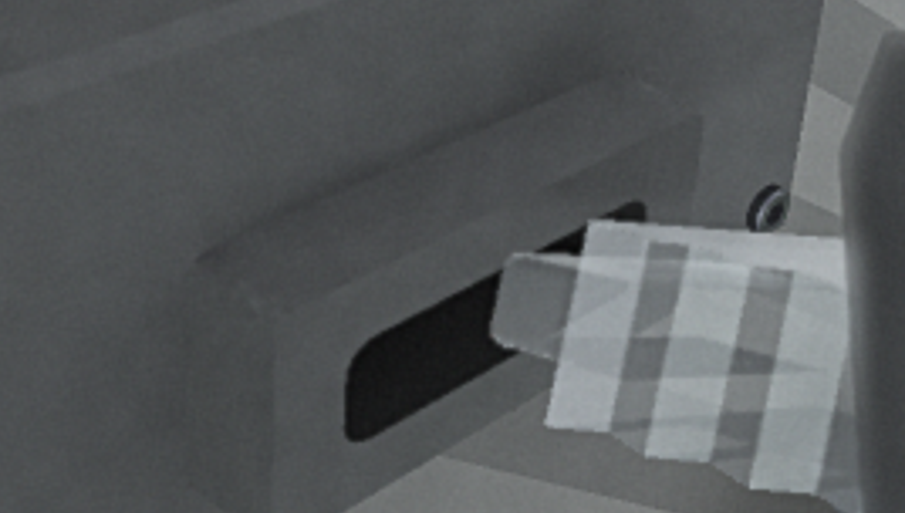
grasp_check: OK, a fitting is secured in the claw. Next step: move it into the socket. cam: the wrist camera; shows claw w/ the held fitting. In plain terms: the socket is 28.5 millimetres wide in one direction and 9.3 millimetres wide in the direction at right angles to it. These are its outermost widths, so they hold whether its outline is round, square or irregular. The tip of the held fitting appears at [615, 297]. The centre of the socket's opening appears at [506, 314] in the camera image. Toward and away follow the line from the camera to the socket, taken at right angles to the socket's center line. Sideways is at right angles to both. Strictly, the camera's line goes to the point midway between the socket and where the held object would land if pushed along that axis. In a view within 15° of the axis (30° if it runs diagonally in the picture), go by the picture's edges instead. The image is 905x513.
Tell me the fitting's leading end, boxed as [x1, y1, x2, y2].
[488, 252, 722, 339]

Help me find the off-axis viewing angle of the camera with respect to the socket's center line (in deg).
57

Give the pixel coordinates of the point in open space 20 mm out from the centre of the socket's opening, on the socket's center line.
[715, 445]

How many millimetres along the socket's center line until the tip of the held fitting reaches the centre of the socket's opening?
8.9 mm

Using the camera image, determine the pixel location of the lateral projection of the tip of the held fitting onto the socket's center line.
[597, 370]

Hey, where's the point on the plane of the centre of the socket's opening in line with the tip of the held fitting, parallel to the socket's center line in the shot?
[523, 241]

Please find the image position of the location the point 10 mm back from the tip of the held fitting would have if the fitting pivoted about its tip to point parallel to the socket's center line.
[723, 363]

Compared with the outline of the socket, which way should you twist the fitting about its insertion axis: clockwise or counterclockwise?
Twist it counterclockwise.

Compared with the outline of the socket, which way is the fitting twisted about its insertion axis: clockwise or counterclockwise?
It's twisted clockwise.

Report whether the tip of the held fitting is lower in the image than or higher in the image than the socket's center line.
Higher

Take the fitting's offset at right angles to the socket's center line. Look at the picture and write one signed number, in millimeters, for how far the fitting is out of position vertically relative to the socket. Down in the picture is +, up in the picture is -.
-5.0 mm

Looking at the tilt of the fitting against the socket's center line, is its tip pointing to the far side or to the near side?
Far side

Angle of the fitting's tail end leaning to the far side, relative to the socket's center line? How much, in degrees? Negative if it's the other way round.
-8

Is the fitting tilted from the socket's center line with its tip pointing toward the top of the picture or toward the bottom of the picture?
Down

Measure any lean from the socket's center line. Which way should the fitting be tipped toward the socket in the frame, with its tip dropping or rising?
rising

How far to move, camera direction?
3.7 mm away from the camera.

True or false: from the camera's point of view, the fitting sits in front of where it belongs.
True

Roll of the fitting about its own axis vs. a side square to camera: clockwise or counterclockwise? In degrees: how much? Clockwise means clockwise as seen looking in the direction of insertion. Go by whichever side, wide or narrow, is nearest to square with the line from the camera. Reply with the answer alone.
9 degrees counterclockwise
